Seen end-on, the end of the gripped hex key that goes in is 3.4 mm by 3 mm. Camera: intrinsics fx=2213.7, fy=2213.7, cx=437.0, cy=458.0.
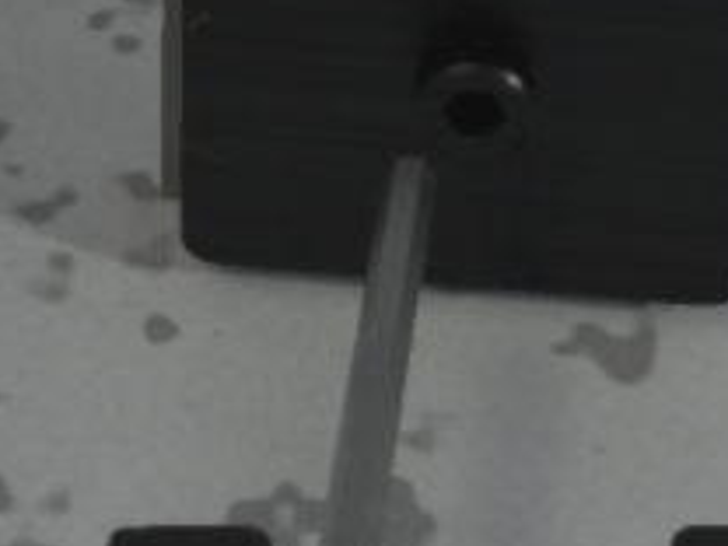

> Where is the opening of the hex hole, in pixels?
(473, 117)
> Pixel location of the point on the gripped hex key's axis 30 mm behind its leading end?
(357, 501)
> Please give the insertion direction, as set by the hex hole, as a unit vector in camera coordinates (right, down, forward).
[0.02, -0.70, 0.71]
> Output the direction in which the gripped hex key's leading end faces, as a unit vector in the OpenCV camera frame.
[0.09, -0.70, 0.71]
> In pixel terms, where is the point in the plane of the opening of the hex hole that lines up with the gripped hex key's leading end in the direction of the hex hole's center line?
(414, 118)
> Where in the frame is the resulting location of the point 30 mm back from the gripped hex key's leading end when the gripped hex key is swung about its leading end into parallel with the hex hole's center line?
(393, 504)
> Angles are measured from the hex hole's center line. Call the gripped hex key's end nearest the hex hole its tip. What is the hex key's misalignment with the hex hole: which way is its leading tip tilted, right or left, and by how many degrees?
Right, 3.9 degrees
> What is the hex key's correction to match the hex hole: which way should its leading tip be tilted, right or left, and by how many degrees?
Left, 3.9 degrees
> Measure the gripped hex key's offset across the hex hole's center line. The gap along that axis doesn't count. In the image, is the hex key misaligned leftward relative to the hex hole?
Yes
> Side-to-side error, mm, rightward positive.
-4.0 mm
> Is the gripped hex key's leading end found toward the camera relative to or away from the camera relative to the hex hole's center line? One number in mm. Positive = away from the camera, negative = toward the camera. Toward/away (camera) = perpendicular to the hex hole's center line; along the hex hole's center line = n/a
0.3
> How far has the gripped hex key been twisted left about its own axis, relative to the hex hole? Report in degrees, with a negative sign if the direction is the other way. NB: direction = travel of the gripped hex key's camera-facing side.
6.0
